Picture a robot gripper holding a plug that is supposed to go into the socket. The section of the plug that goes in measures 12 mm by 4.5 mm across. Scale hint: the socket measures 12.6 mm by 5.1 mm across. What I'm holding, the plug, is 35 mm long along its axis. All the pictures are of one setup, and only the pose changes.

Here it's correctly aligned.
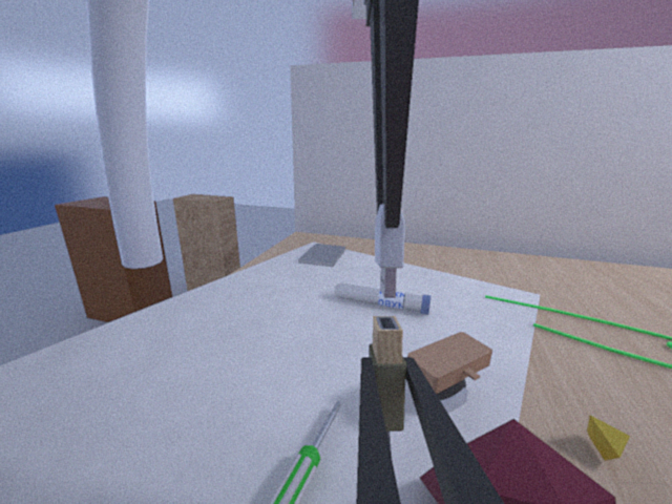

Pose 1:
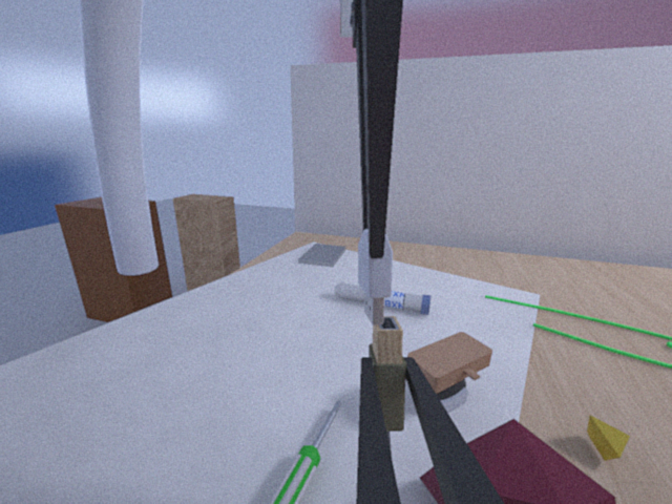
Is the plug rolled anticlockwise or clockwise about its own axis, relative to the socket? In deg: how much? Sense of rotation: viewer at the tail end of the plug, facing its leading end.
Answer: 10.5° anticlockwise
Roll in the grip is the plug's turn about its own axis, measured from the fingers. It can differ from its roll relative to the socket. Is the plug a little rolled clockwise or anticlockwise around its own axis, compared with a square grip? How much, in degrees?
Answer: 10.4° anticlockwise
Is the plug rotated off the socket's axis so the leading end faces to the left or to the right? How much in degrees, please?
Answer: 0.2° left
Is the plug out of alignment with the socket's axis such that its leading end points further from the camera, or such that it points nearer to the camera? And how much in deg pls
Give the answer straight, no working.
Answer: 8.0° further
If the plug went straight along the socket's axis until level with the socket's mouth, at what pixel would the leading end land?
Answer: (373, 322)

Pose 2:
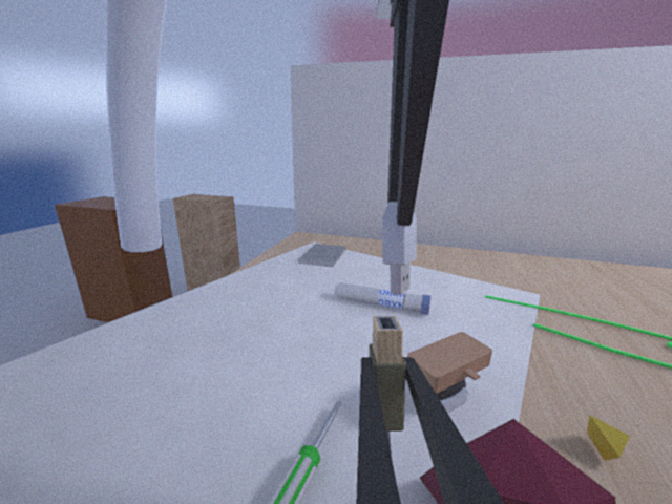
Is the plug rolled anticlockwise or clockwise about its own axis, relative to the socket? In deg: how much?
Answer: 29.3° clockwise
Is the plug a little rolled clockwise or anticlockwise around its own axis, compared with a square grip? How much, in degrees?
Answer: 29.2° clockwise
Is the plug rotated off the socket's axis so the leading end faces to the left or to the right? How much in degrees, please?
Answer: 2.1° right
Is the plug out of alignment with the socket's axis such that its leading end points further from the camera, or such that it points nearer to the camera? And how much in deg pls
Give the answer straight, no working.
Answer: 1.0° nearer
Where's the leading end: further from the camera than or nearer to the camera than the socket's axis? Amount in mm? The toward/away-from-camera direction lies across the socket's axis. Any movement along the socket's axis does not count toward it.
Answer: 2 mm further
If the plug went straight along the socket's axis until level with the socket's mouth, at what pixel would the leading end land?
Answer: (399, 322)

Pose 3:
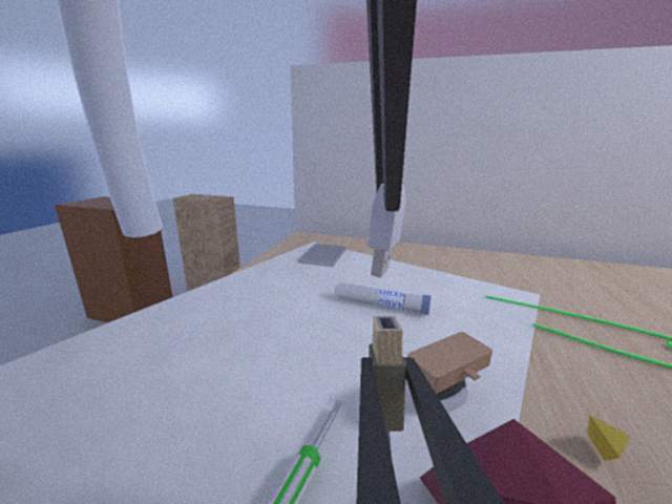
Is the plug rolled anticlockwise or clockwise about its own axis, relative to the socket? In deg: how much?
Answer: 23.4° clockwise
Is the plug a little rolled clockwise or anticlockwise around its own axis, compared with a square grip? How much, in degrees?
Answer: 23.6° clockwise
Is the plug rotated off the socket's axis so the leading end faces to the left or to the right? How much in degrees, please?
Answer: 6.6° left
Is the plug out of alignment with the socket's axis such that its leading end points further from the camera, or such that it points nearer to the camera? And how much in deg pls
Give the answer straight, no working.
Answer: 12.9° further
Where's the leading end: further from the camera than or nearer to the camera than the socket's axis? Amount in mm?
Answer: 3 mm further
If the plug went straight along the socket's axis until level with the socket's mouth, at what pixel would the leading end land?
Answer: (379, 319)
